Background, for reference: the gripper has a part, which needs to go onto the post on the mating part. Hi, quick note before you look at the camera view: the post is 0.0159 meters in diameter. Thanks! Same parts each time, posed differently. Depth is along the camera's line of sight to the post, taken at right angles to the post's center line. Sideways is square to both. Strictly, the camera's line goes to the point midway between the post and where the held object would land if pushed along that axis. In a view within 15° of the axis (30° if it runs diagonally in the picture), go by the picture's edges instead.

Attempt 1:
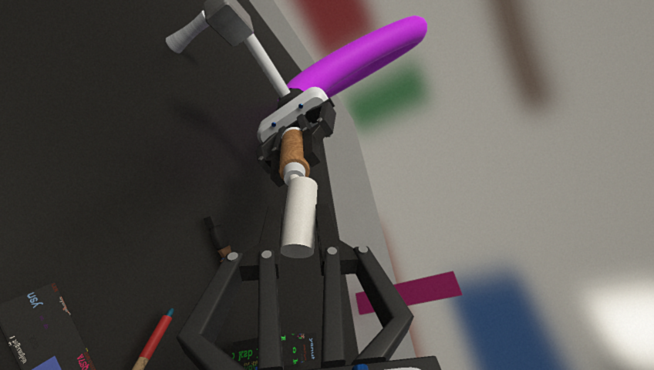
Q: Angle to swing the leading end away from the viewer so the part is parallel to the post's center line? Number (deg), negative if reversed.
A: 18
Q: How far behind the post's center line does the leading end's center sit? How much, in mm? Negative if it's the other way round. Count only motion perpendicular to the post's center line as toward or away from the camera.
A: -1
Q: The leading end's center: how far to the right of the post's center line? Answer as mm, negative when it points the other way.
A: 6

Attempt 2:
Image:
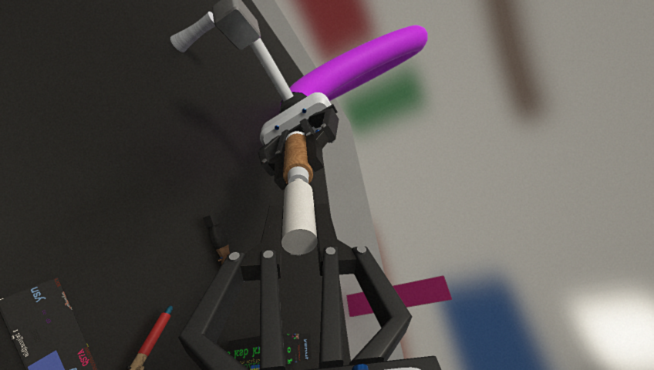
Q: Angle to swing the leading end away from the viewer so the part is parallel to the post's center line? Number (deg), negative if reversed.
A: 0
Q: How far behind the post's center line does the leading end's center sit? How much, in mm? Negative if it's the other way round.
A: 0
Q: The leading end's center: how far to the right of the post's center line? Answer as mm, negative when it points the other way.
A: 0

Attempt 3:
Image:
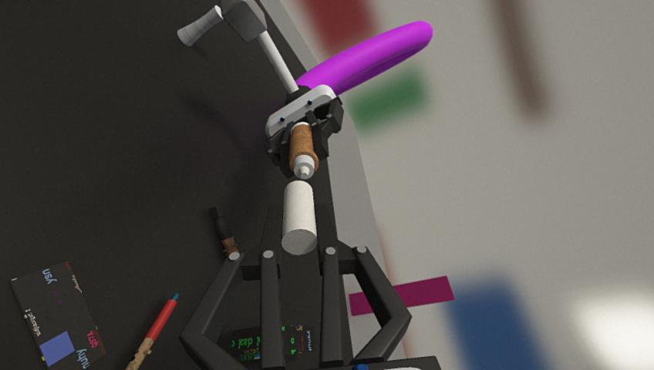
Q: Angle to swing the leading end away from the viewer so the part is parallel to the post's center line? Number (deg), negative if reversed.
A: 0
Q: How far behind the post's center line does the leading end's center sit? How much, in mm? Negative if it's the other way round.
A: 7
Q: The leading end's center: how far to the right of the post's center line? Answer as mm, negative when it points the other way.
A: -4

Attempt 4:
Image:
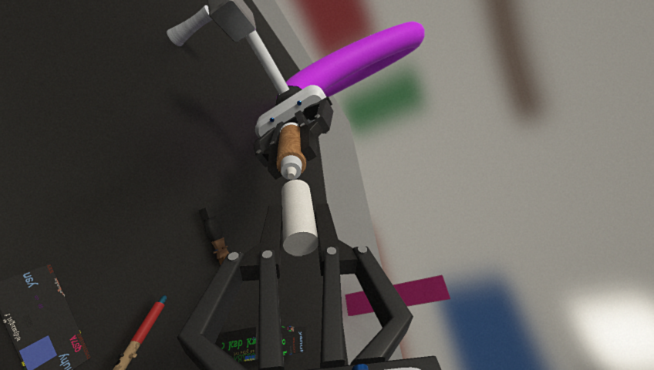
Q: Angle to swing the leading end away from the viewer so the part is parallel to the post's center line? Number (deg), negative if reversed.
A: 3
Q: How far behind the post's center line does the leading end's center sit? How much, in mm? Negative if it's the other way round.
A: 5
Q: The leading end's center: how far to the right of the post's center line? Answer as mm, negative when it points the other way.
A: 3

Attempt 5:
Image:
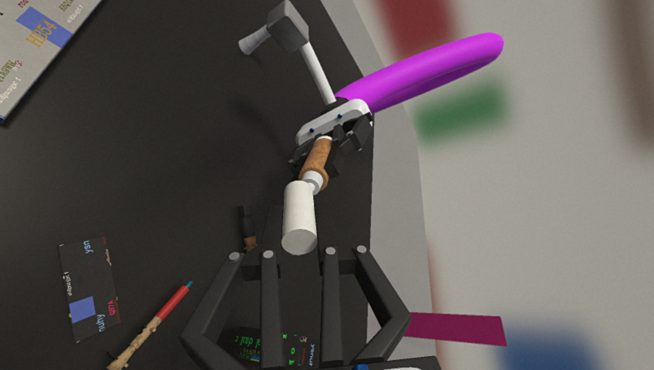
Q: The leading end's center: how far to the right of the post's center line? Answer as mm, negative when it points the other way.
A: -6

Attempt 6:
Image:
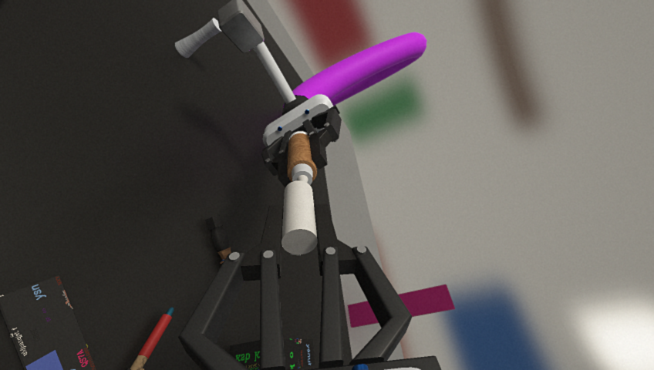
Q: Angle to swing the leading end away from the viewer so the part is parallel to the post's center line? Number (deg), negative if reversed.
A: 2
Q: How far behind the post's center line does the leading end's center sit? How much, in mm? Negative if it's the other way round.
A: 3
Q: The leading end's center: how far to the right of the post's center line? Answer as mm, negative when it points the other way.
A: -3

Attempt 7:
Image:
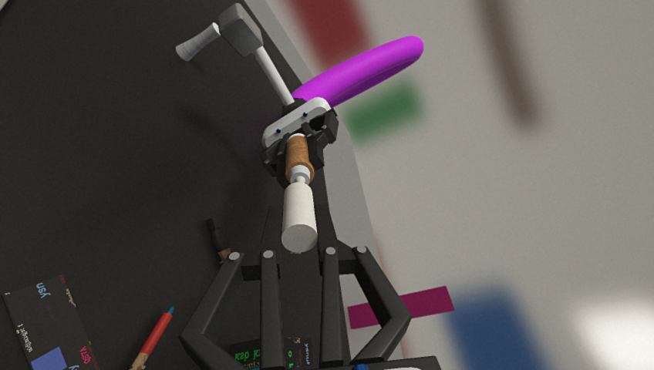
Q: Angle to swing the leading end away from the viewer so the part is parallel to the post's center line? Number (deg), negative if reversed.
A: -3
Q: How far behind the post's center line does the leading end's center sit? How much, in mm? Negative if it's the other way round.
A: 1
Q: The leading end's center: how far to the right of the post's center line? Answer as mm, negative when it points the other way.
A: -1

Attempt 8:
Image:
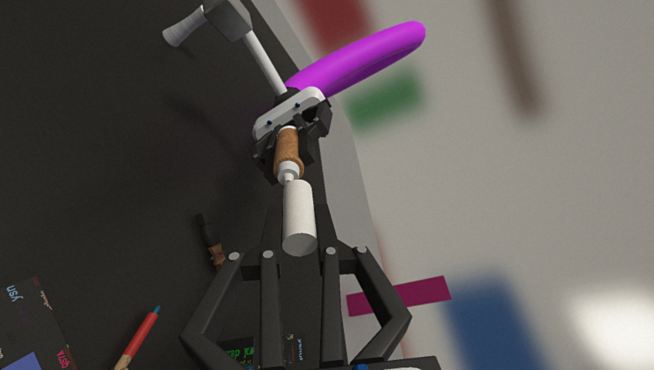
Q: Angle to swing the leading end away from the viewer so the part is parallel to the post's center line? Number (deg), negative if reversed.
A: 4
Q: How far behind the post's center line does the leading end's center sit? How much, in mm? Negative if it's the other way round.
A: 5
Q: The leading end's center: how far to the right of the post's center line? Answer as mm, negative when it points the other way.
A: 6
